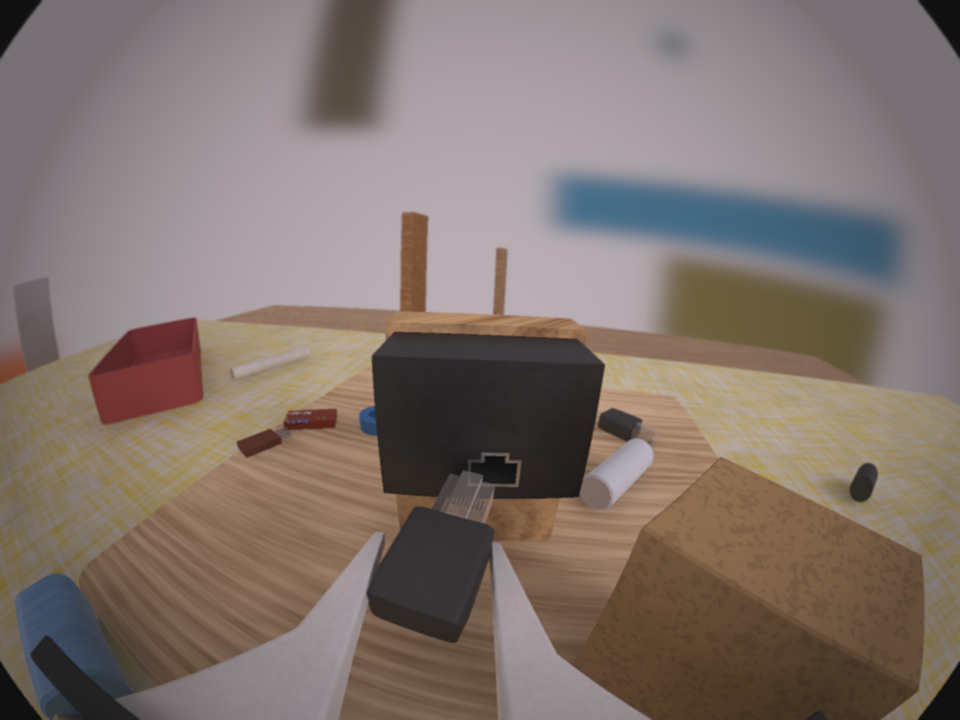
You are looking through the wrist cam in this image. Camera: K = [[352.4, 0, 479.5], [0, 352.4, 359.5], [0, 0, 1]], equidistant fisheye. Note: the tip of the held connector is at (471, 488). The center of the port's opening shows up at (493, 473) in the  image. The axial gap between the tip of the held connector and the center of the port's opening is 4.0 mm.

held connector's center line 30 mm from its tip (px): (428, 583)
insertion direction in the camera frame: [-0.01, -0.30, 0.95]
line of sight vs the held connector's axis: 45°
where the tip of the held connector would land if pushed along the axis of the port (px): (471, 478)

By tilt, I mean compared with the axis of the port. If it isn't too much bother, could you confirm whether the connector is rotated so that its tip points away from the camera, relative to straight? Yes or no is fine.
No

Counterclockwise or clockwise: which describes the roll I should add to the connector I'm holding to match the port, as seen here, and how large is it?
Counterclockwise, 3°.

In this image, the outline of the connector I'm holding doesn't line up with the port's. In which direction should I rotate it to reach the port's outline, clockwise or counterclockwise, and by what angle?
Counterclockwise, 3°.

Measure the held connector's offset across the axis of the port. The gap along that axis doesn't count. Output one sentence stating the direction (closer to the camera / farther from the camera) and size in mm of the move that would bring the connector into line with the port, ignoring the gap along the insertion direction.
Move it 1.4 mm closer to the camera.

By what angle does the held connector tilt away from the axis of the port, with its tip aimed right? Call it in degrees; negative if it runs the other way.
+16

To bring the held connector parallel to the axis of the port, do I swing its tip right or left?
left
